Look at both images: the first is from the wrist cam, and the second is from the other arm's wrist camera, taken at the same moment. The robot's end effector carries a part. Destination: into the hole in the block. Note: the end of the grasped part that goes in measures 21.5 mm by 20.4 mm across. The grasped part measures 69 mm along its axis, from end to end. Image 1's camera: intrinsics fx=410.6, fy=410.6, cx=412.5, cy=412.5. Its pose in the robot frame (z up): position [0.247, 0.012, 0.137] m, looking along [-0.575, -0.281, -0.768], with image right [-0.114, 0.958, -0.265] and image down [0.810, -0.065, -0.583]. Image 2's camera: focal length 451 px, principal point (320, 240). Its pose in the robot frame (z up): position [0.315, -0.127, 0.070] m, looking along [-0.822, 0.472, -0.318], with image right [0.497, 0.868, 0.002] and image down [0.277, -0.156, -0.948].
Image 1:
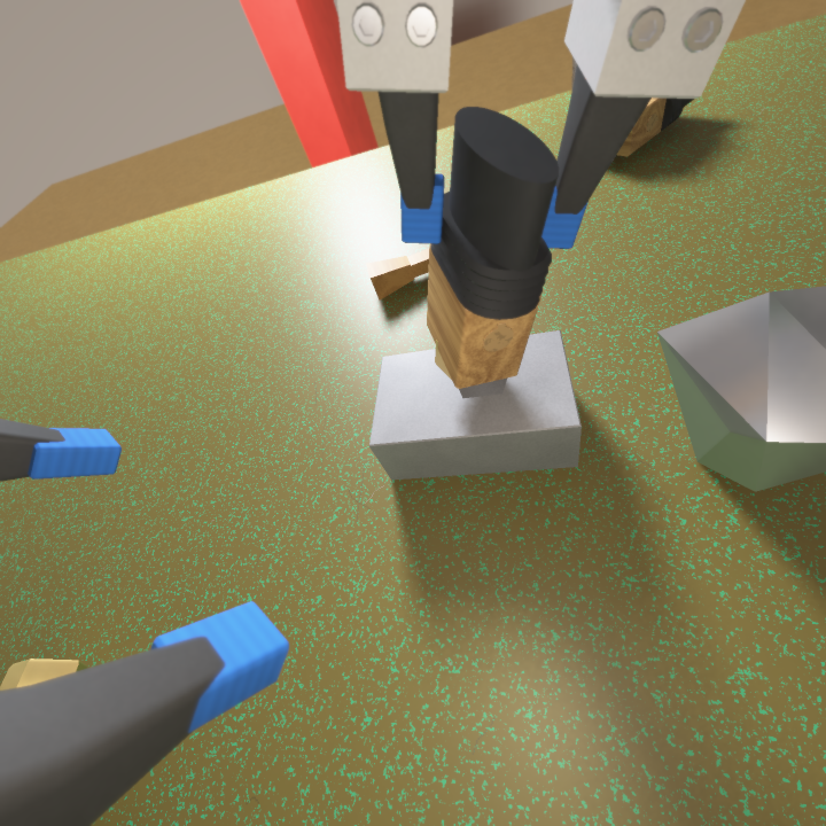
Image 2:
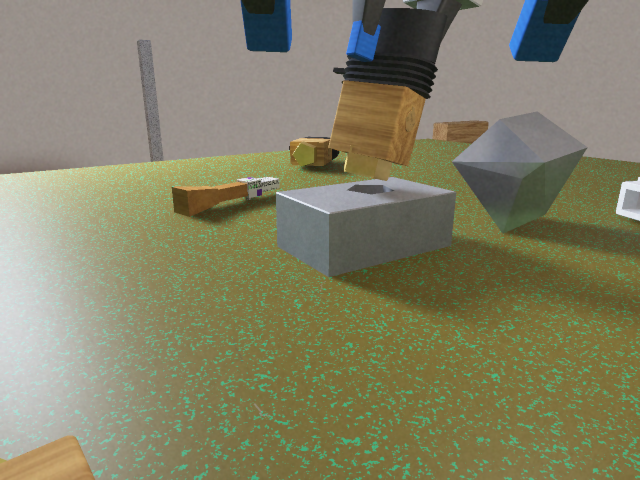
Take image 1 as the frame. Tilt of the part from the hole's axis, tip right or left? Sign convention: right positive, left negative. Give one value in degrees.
-15
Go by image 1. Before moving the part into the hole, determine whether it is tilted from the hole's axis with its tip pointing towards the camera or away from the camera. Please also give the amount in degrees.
away, 2°
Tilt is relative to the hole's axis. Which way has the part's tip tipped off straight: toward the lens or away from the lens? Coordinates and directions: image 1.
Away from the lens, by 2°.
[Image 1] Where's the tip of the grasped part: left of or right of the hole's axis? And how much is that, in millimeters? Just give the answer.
left, 4.1 mm
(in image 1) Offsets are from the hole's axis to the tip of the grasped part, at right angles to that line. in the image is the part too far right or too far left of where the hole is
too far left
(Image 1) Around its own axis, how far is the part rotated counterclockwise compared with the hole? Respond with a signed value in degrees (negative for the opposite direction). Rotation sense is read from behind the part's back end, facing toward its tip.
20
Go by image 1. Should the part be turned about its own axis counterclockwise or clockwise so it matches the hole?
clockwise
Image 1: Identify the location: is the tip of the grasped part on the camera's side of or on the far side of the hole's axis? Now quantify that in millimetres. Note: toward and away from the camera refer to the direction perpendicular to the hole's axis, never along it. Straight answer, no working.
far side, 0.6 mm
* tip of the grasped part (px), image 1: (467, 365)
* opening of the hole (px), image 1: (481, 375)
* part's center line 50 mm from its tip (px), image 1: (488, 227)
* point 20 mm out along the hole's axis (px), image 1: (472, 335)
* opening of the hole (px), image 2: (370, 188)
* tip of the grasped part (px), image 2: (363, 175)
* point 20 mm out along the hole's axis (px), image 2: (371, 144)
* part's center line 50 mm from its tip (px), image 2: (391, 62)
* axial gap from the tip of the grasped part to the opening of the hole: 6.5 mm
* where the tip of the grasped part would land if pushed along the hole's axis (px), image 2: (363, 189)
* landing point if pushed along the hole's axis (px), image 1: (470, 377)
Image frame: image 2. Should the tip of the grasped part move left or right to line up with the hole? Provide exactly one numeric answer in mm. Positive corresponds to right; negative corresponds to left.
3.2
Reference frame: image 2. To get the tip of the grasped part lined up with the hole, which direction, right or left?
right
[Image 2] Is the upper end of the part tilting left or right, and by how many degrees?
Right, 12 degrees
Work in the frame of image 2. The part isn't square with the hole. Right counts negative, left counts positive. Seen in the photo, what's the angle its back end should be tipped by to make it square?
12°
